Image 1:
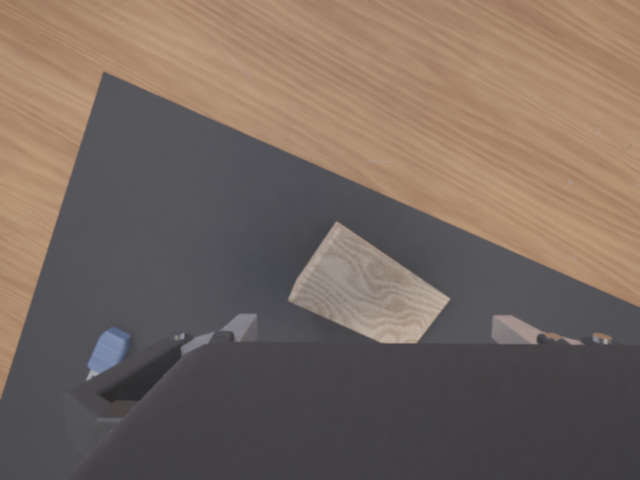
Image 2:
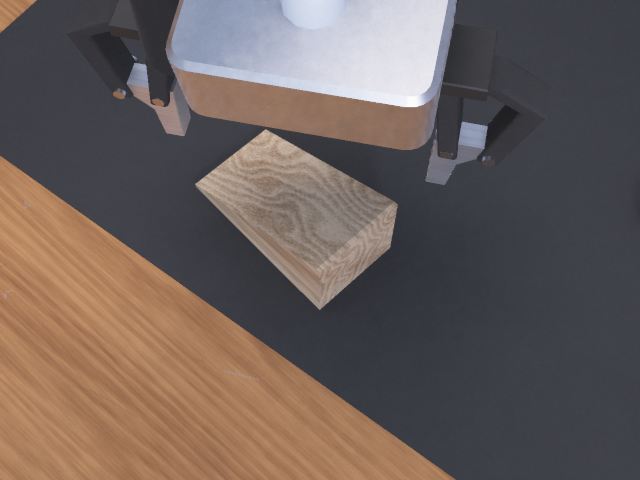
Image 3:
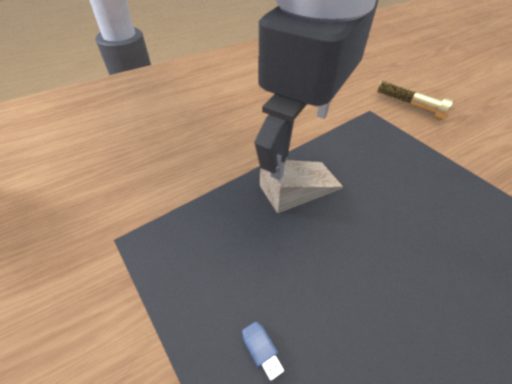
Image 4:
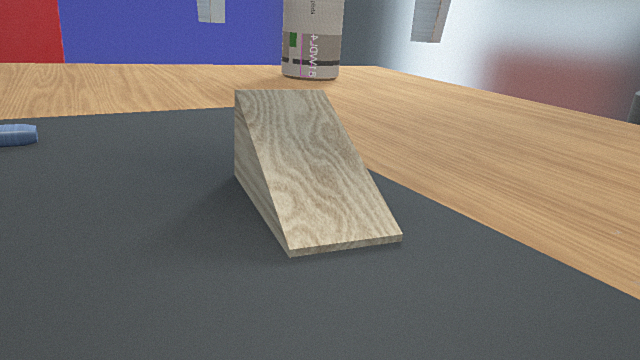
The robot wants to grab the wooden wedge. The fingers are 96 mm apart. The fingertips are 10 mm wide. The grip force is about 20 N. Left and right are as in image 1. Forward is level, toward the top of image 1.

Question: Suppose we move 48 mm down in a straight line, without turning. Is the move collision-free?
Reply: Yes
